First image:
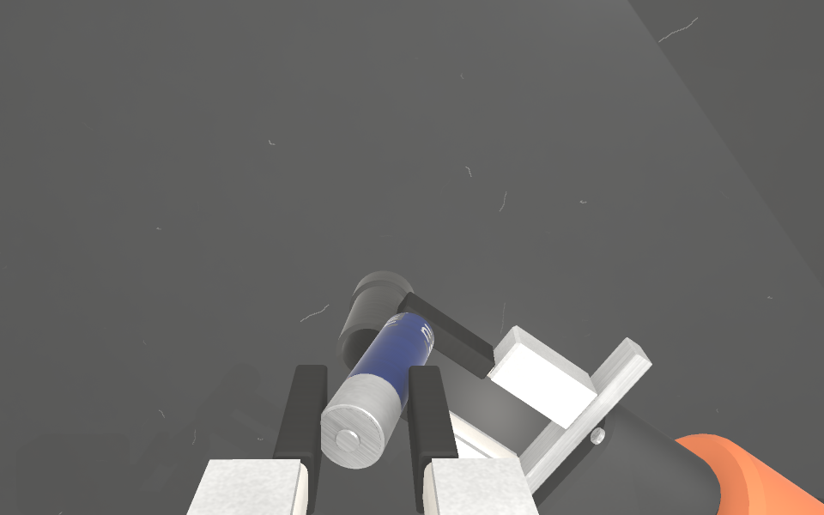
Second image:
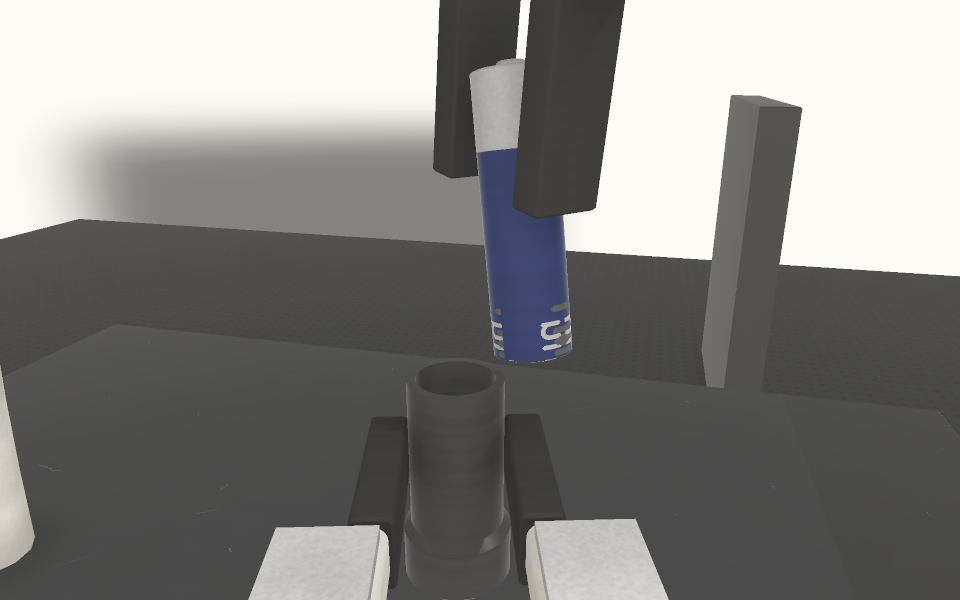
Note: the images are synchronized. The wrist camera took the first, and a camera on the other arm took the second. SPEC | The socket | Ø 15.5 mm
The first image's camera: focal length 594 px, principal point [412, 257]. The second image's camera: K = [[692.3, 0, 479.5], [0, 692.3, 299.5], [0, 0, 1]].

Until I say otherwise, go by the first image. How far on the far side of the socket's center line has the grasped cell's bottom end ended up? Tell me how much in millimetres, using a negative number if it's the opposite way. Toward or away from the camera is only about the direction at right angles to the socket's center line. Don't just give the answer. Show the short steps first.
The first image: tip at [408, 336], socket at [368, 353]
The second image: tip at [533, 352], socket at [455, 377]
Let g be the gap along the axis, d the offset away from the first image's camera, and s the offset to the right in the first image
s ≈ 10.0 mm
In the first image it looks -7.4 mm out along the axis: 0.46 g + 0.89 d - 0.06 s = -7.4
In the second image it looks 4.3 mm out along the axis: 0.91 g - 0.15 d - 0.39 s = 4.3
Solving: g = 7.1 mm, d = -11.3 mm
=> -11.3

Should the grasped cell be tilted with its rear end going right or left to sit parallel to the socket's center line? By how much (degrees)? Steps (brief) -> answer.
Tip at [408, 336]
50 mm back along its center line: [348, 438]
If it were straight, that would be at [390, 444]
The difference has a component of 42.2 px left
At about 5.16 px/mm, that's 42.2 / 5.16 = 8.2 mm
Its rear end leans asin(8.2 / 50) = 9° that way, so its tip points right
=> Right, 9 degrees
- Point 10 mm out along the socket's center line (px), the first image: [363, 369]
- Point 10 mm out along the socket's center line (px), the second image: [454, 328]
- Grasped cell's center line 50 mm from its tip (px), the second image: [511, 68]
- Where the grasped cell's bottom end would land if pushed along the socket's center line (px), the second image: [532, 387]
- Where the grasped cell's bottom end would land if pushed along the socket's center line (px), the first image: [410, 326]

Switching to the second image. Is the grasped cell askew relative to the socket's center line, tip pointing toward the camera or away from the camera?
Toward

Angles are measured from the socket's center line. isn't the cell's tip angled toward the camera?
yes
